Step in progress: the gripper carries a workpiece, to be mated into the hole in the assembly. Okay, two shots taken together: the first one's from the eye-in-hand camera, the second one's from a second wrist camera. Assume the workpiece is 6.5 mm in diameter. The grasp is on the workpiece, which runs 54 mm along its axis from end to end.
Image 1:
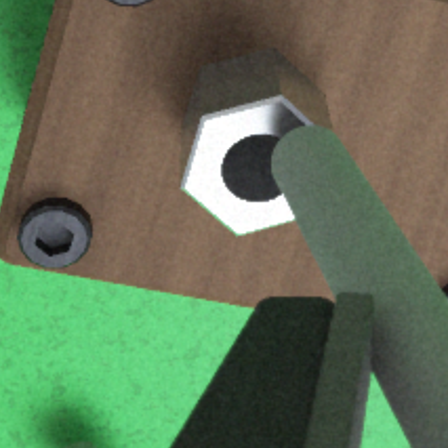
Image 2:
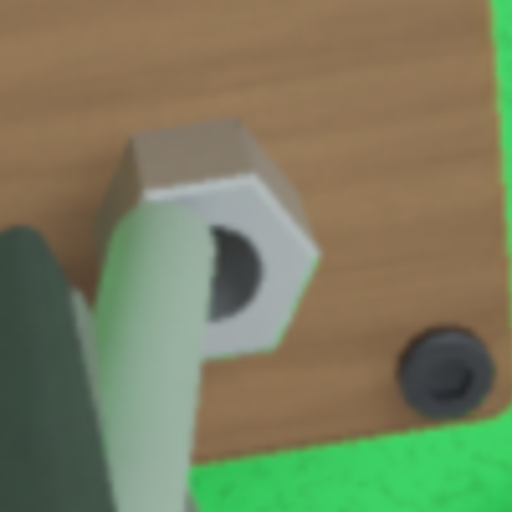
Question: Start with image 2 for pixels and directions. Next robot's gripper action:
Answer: Tilt the workpiece's back end 7° right and 6° farther from the camera, pivoting on its tip. Shift the workpiece 2.7 mm right and 3.6 mm farther from the camera. Then slide it straight in.
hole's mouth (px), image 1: (259, 168)
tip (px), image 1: (308, 160)
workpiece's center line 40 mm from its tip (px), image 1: (443, 391)
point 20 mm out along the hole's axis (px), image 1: (272, 288)
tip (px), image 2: (162, 250)
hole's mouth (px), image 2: (211, 274)
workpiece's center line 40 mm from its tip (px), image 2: (117, 498)
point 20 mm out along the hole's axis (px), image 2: (245, 405)
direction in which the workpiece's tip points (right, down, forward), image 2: [0.15, -0.40, 0.90]
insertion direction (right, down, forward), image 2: [0.01, -0.46, 0.89]
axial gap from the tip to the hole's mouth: 2.9 mm
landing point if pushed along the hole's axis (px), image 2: (158, 234)
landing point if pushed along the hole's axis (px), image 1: (305, 146)
